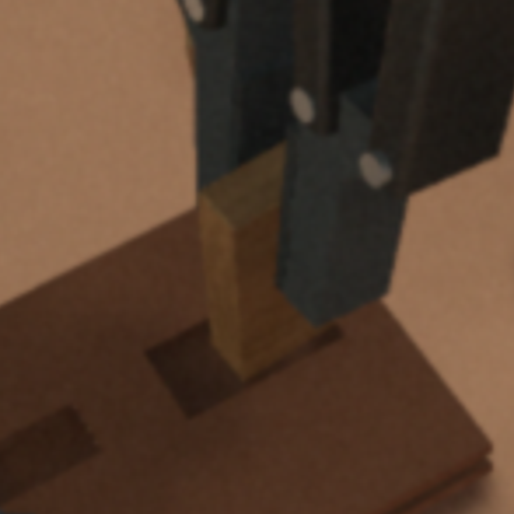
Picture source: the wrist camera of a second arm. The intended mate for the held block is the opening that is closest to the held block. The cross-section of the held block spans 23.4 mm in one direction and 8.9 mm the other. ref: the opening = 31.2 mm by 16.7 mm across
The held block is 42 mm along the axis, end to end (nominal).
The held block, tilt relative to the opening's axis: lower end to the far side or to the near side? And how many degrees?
2° to the far side
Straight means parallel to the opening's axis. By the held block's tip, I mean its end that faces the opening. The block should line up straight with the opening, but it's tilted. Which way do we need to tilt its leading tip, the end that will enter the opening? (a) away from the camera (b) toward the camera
b
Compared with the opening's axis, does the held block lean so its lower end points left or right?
Left
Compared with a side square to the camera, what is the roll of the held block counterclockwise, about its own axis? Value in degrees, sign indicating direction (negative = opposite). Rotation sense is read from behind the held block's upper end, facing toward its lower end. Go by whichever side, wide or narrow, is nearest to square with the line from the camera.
+35
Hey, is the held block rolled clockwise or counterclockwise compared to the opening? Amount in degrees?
7° counterclockwise
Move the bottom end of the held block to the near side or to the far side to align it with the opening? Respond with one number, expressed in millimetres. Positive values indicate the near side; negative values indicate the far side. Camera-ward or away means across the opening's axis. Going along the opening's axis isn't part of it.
-3.9
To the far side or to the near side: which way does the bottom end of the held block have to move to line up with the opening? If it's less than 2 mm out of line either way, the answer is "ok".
Far side
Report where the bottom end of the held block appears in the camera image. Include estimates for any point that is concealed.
(285, 328)
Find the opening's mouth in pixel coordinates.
(244, 343)
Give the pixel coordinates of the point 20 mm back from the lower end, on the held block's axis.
(282, 258)
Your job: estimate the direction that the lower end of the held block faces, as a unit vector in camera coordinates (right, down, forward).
[-0.04, 0.48, 0.88]
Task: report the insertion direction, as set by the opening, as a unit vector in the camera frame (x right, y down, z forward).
[0.05, 0.50, 0.86]
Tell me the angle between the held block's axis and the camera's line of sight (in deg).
33
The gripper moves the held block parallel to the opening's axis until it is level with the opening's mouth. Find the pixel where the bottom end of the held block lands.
(289, 354)
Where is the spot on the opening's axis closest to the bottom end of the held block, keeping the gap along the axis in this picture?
(239, 317)
